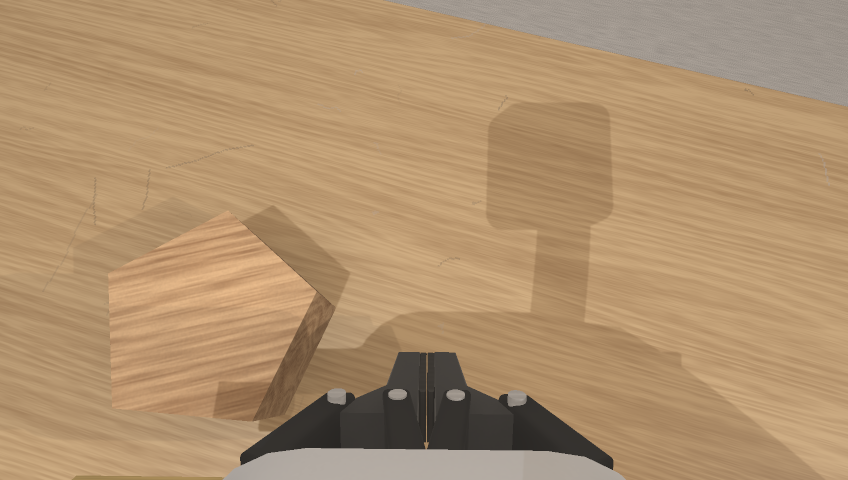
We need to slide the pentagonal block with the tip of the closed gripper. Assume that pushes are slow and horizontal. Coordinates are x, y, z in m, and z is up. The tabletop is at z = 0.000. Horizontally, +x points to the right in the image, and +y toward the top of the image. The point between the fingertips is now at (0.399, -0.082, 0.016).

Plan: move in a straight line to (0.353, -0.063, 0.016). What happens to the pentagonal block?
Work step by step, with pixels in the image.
The push goes from (426, 375) to (288, 315).
In the image, it goes mostly left.
The center of mass is at (225, 323).
The push's line passes above the center of mass.
Pushing left, above the center of mass, turns it counterclockwise.
Answer: It slides, and turns counterclockwise by about 10° (seen from above).

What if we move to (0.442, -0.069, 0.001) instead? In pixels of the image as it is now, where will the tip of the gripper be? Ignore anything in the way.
(546, 338)

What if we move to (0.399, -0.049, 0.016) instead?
(426, 272)

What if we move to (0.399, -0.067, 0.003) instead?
(427, 330)

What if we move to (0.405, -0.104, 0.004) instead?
(445, 445)

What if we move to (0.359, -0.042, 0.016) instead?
(311, 252)
